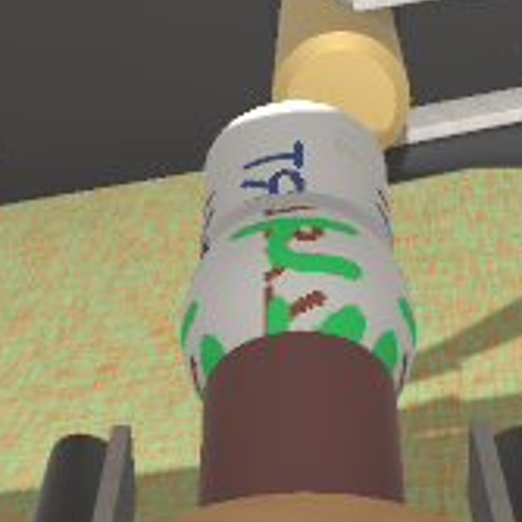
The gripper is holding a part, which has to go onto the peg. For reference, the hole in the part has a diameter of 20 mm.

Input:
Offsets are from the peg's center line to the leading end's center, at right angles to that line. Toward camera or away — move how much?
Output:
8.1 mm toward the camera.
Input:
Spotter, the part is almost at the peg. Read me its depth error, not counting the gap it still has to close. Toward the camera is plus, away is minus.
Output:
-8.1 mm
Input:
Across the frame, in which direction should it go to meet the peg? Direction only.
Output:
right
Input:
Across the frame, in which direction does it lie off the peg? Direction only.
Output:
left
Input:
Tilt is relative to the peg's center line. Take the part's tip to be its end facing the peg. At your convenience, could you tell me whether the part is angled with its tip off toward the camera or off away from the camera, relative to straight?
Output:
Toward
